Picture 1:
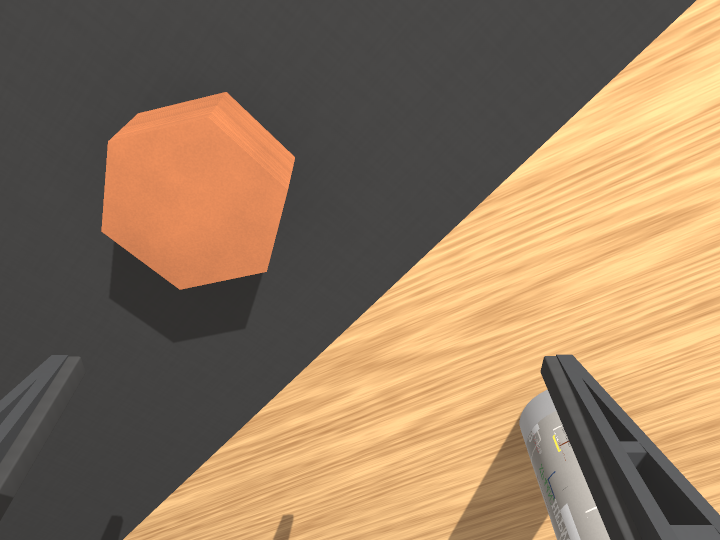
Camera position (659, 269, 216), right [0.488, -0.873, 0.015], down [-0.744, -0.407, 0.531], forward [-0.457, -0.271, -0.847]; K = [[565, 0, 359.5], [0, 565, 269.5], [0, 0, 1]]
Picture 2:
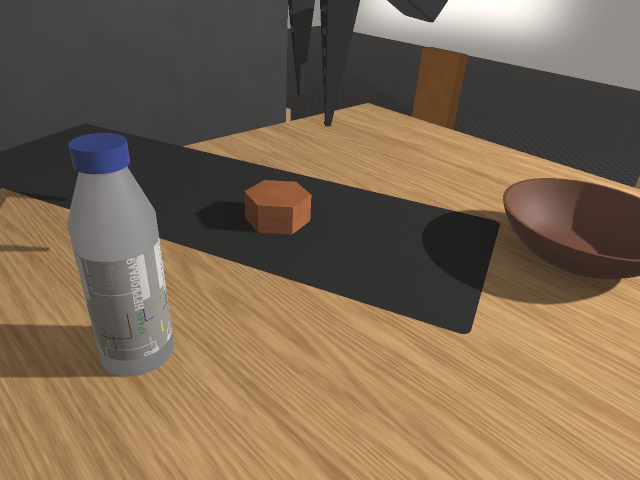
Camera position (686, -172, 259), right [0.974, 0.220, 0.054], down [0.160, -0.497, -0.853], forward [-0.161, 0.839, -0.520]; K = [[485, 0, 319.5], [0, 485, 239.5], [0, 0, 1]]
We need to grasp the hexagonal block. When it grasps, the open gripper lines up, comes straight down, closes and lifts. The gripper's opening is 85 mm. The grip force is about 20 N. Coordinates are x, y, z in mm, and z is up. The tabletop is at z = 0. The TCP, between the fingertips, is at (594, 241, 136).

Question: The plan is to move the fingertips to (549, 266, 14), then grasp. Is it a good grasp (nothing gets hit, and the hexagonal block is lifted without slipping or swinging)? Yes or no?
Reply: Yes

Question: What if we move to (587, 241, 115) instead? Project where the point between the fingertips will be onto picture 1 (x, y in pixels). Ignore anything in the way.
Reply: (305, 321)

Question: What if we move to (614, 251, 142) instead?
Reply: (313, 276)

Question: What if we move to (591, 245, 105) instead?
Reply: (299, 274)

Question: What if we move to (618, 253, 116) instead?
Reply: (320, 182)

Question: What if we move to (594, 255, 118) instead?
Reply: (259, 280)

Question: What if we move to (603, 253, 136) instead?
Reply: (277, 301)
